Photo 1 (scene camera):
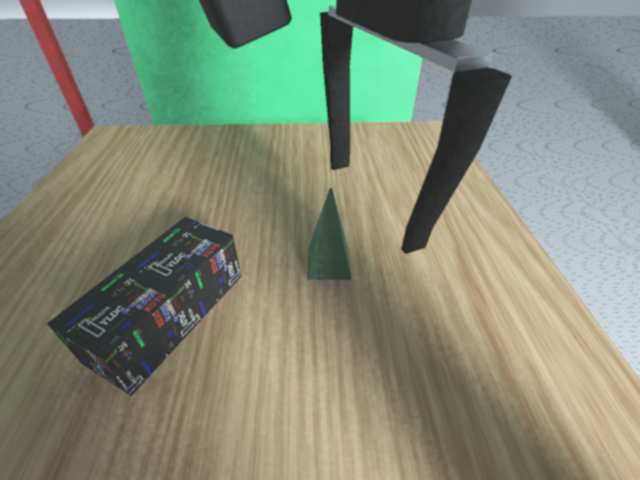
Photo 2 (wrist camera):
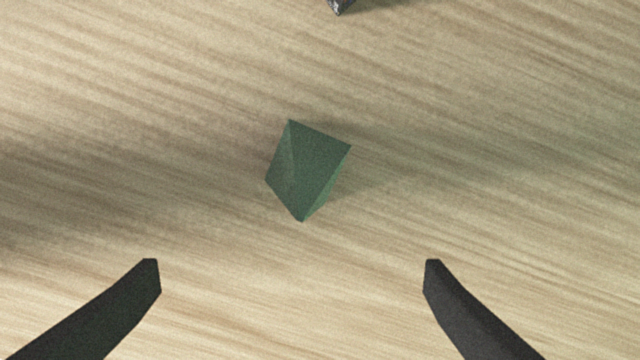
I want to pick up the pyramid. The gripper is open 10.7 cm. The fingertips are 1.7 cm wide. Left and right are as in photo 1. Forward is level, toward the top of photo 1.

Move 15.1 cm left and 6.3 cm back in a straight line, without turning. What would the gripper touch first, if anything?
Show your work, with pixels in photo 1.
Path of the gripper's tip: (371, 201) to (145, 258)
Height above the table: 6.0 cm to 6.0 cm
Nothing is in the way.
Answer: Nothing
